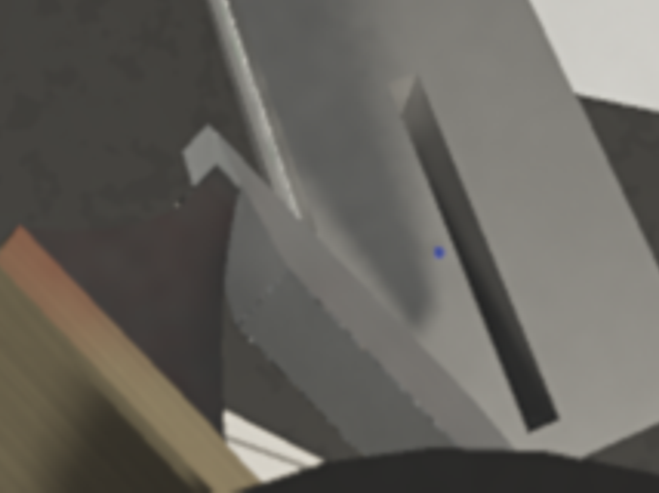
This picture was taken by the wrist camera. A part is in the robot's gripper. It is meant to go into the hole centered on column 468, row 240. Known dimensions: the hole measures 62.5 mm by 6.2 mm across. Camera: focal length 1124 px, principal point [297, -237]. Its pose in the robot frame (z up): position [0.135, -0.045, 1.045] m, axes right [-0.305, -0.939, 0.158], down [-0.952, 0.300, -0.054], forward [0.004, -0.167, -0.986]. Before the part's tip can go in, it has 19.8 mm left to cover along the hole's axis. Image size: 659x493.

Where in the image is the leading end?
[328, 274]
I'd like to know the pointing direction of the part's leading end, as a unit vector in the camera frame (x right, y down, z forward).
[-0.14, 0.20, 0.97]
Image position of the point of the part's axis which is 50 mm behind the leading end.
[397, 376]
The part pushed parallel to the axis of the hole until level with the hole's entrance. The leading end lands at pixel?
[325, 284]
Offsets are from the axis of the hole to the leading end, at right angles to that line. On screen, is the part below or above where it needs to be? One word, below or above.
below
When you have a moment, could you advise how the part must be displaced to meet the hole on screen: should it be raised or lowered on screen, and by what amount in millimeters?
Raised, 7 mm
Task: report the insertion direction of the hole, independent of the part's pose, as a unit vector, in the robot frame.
[-0.46, 0.00, -0.89]
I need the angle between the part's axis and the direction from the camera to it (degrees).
16°
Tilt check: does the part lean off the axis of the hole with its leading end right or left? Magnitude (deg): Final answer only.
Left, 8°
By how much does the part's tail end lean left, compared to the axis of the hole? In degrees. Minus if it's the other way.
-8
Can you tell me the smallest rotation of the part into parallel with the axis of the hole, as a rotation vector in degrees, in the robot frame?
[-2, 19, 1]
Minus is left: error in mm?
-26 mm
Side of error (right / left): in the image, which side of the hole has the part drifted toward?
Left
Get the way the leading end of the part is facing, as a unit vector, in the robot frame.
[-0.14, 0.03, -0.99]
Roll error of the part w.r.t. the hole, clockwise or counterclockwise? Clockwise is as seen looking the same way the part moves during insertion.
Counterclockwise
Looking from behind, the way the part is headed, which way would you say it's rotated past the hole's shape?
Counterclockwise.
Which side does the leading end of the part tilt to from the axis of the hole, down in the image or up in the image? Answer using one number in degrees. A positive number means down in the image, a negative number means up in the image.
-17
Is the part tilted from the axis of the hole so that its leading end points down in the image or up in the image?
Up
